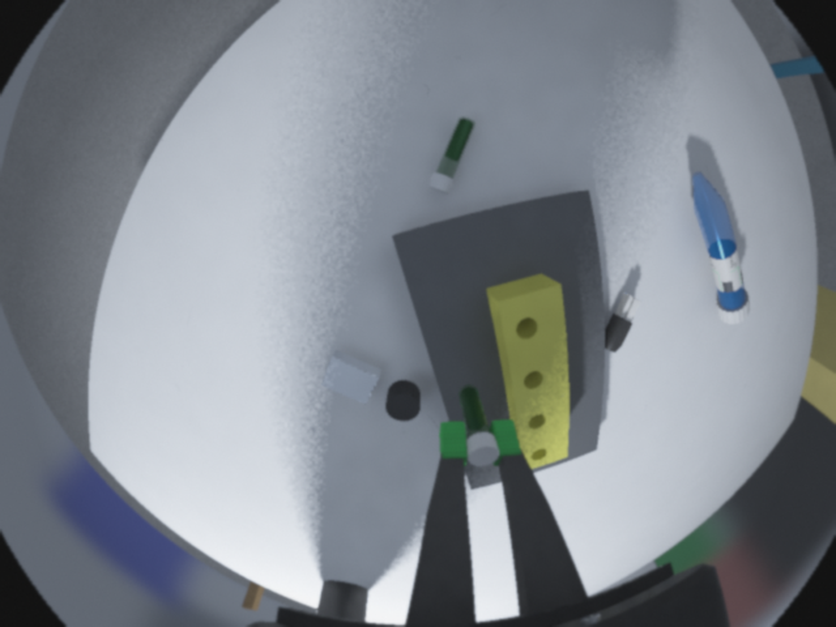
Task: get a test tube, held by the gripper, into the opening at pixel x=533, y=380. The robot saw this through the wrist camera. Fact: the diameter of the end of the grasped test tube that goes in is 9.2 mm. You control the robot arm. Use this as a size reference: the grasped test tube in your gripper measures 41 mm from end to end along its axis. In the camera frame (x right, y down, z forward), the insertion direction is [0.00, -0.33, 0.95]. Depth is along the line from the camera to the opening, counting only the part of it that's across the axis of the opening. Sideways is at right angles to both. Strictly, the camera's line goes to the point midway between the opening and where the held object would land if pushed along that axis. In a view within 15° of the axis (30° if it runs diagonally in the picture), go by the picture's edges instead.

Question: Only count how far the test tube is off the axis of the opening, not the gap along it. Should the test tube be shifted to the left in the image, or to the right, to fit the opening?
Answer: It should be shifted to the right.

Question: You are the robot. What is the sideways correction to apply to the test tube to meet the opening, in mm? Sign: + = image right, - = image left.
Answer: +31.5 mm

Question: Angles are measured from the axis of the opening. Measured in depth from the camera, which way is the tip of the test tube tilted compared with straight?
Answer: Toward the camera

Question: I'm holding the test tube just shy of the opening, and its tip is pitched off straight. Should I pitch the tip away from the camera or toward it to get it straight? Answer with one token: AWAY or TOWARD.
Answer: AWAY

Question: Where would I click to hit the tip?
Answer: [468, 391]

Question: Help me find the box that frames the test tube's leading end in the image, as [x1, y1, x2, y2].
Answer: [459, 384, 476, 398]

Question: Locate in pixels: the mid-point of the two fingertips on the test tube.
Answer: [476, 427]

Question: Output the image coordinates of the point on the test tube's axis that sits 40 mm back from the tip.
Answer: [483, 454]

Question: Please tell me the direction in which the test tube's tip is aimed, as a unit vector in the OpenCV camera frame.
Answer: [-0.01, -0.36, 0.93]

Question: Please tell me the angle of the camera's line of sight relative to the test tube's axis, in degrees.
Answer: 38 degrees

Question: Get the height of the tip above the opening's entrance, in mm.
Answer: 3.0 mm

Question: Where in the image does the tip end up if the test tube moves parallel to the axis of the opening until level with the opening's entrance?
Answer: [467, 388]

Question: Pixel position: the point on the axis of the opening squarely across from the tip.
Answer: [535, 383]
